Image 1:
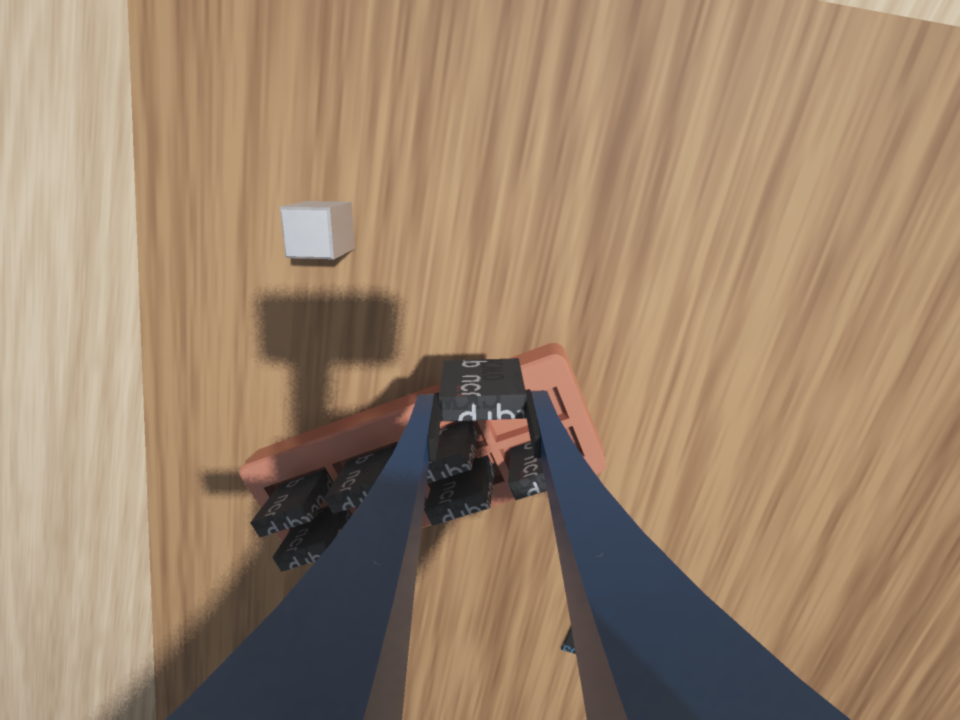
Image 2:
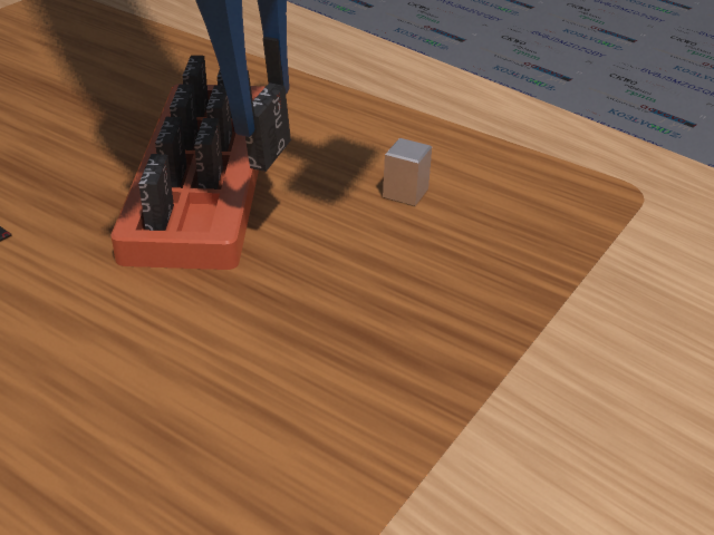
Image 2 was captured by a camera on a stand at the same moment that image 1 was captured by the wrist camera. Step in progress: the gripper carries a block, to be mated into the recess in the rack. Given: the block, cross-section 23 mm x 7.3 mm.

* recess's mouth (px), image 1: (525, 415)
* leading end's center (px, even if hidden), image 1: (481, 369)
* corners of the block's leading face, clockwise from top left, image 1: (446, 361), (516, 359), (516, 376), (447, 379)
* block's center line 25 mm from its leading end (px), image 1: (482, 405)
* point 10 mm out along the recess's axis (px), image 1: (525, 427)
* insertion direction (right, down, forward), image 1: [0.09, -0.34, 0.93]
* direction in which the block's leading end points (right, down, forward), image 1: [-0.01, -0.37, 0.93]
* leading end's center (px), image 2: (271, 155)
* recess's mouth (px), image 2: (198, 211)
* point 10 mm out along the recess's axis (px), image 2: (196, 192)
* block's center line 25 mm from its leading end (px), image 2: (264, 103)
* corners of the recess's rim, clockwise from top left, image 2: (188, 192), (219, 193), (209, 232), (176, 231)
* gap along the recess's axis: 27.9 mm
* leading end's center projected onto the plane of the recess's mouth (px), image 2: (273, 212)
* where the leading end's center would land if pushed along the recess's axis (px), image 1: (488, 341)
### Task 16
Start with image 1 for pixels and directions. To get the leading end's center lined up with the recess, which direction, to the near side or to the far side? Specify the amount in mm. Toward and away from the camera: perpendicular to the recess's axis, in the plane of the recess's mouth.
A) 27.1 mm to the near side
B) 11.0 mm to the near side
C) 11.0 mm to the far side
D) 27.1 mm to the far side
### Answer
D
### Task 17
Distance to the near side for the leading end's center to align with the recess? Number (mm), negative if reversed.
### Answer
-27.1
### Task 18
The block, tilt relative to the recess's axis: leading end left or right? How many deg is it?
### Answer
left, 6 degrees
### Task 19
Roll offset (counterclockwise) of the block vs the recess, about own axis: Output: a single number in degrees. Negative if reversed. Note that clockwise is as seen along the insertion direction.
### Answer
-21
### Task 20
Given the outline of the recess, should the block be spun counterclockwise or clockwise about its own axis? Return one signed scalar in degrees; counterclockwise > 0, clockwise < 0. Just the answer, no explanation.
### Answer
21
